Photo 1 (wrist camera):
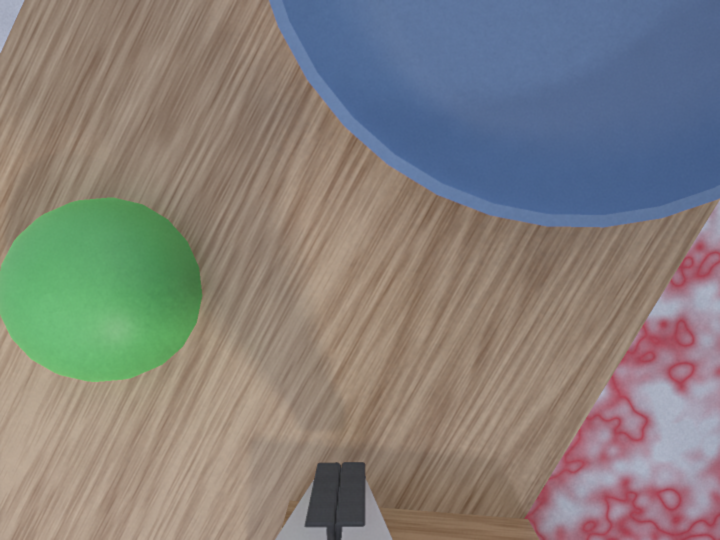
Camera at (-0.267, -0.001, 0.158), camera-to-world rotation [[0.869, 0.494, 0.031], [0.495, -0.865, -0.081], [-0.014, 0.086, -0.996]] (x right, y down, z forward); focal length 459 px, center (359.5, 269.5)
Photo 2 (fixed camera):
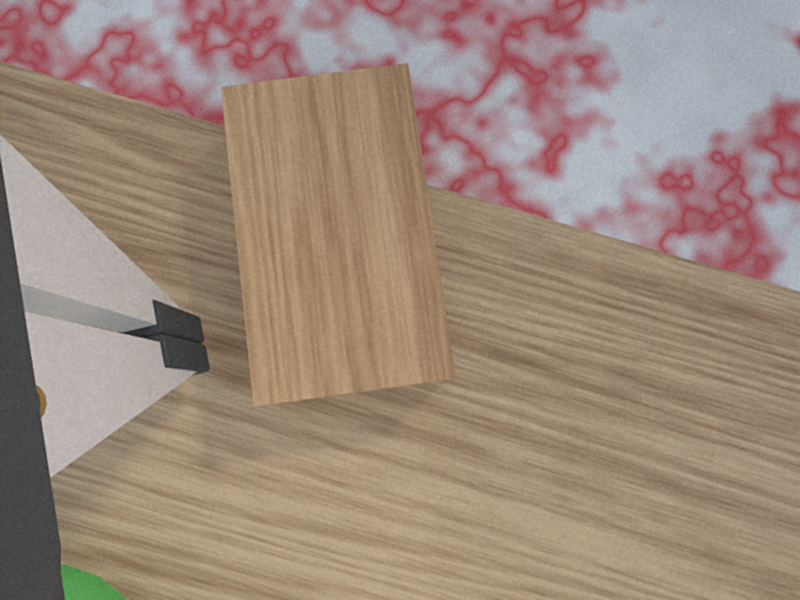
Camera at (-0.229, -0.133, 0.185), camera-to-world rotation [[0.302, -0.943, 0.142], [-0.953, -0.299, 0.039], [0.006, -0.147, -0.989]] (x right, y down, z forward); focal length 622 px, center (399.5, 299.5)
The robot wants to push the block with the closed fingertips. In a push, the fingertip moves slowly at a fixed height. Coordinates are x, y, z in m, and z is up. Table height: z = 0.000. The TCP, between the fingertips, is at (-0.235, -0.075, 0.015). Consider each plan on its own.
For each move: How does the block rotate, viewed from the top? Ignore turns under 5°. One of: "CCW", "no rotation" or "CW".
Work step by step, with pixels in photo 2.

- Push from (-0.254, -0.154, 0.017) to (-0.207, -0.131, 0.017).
Center of mass: (338, 239)
Path: (444, 507) to (416, 312)
Looking along the push, its line passes 0.019 m right of the center of mass.
Pushing on the right turns it counterclockwise.
Answer: CCW

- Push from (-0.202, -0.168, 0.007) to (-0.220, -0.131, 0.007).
Center of mass: (338, 239)
Path: (542, 340) to (398, 360)
Looking along the push, its line passes 0.036 m left of the center of mass.
Pushing on the left turns it clockwise.
Answer: CW

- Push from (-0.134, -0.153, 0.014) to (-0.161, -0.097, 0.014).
Center of mass: (338, 239)
Path: (559, 100) to (350, 127)
Looking along the push, its line passes 0.032 m right of the center of mass.
Pushing on the right turns it counterclockwise.
Answer: CCW

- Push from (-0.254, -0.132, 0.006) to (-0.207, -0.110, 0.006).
Center of mass: (338, 239)
Path: (368, 476) to (345, 295)
Looking along the push, its line passes 0.001 m left of the center of mass.
That leaves almost no lever to turn it.
Answer: no rotation

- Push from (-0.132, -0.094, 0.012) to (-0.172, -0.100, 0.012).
Center of mass: (338, 239)
Path: (371, 41) to (349, 168)
The line of the push goes through the center of mass.
That leaves almost no lever to turn it.
Answer: no rotation

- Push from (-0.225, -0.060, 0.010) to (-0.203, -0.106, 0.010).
Center of mass: (338, 239)
Path: (155, 299) to (333, 275)
Looking along the push, its line passes 0.009 m right of the center of mass.
Pushing on the right turns it counterclockwise.
Answer: CCW
